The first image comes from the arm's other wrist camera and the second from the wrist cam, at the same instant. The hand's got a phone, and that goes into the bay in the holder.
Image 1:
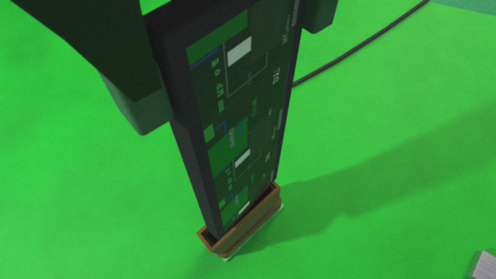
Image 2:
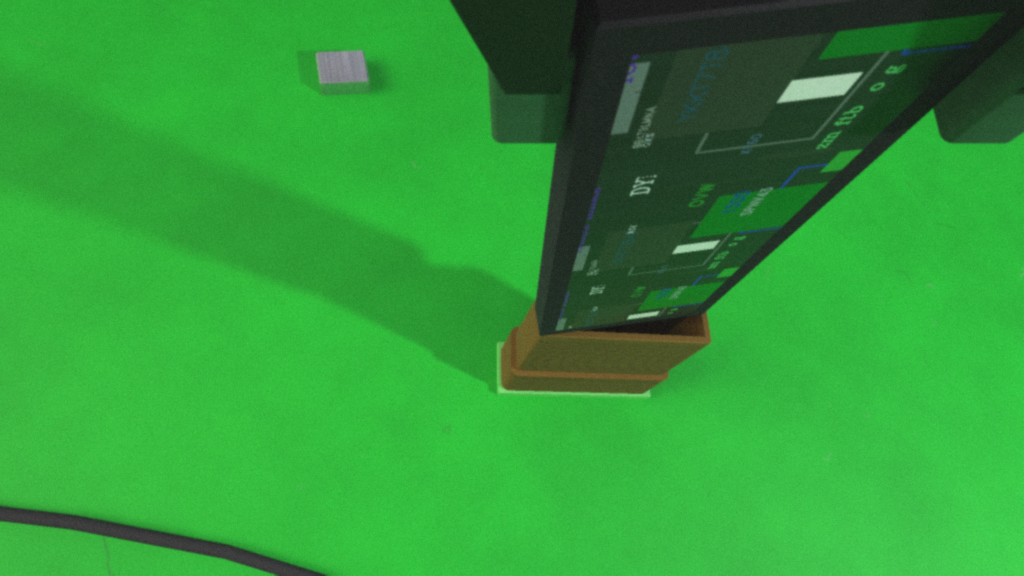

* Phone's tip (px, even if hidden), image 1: (243, 203)
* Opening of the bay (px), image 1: (239, 210)
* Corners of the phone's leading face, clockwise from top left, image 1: (265, 171), (275, 178), (219, 239), (208, 230)
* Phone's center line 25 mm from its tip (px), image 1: (243, 184)
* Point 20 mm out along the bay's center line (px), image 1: (235, 203)
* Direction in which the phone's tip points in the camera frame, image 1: [0.00, 0.57, 0.82]
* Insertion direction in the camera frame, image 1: [0.07, 0.40, 0.92]
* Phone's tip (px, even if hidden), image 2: (618, 311)
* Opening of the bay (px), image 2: (626, 317)
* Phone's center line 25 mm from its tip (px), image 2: (634, 285)
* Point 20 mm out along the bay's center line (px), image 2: (651, 292)
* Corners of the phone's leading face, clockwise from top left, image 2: (536, 309), (694, 287), (701, 312), (540, 334)
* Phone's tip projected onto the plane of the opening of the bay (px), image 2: (612, 317)
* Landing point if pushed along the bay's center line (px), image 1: (244, 204)
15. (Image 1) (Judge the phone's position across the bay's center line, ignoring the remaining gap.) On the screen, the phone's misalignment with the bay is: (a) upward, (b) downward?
(a) upward
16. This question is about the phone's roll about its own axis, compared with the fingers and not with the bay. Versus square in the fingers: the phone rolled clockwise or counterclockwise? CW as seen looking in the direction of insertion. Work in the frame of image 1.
Counterclockwise
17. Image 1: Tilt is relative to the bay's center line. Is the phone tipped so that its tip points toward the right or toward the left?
Its tip points toward the left.
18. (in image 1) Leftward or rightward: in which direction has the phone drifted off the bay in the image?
Rightward
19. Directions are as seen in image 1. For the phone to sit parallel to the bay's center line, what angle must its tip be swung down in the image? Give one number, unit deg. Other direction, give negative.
-12
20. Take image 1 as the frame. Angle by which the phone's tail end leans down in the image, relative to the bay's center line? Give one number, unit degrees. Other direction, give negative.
-12
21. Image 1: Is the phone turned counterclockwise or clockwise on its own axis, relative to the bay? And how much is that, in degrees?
7 degrees counterclockwise
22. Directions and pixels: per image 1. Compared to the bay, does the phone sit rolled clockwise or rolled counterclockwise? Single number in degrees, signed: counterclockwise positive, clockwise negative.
7
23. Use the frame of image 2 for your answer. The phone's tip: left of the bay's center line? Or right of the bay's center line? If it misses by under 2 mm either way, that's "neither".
Left
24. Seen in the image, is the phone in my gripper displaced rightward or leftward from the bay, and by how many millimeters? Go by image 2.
Leftward, 4.6 mm
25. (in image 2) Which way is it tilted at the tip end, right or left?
right
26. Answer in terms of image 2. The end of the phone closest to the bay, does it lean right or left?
It leans right.
